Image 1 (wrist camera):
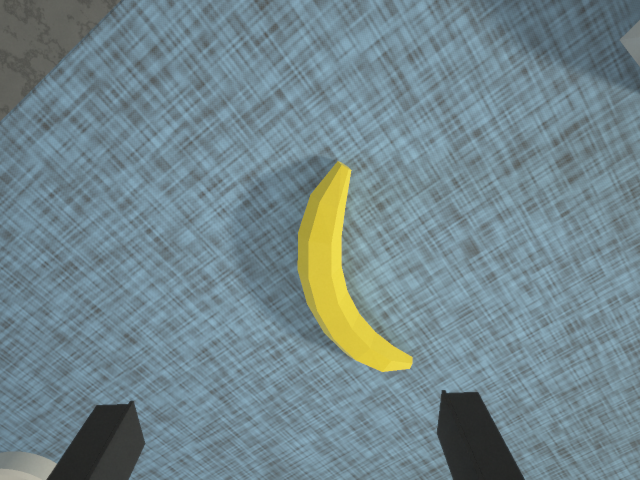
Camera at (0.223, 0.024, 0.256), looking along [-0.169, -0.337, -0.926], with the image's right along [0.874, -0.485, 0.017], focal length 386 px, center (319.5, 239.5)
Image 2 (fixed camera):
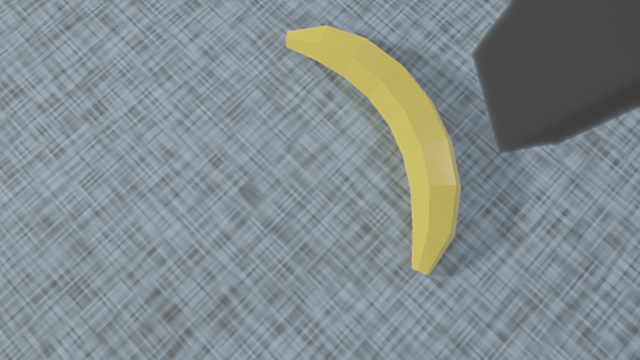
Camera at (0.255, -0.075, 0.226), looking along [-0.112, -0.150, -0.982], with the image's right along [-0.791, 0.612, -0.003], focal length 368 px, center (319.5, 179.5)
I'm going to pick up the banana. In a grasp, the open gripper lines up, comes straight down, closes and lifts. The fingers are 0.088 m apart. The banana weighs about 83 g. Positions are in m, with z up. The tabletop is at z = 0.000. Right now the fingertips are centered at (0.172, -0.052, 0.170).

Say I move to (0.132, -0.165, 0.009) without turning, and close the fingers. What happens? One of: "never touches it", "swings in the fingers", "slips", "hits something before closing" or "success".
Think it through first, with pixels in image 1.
Open fingertips: (274, 367) and (385, 363)
Their height above the table: 0.009 m
Way in: a finger hits the banana at (388, 365).
Answer: hits something before closing

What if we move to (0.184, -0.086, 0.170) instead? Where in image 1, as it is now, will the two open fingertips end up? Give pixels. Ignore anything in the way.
(239, 476) and (515, 466)
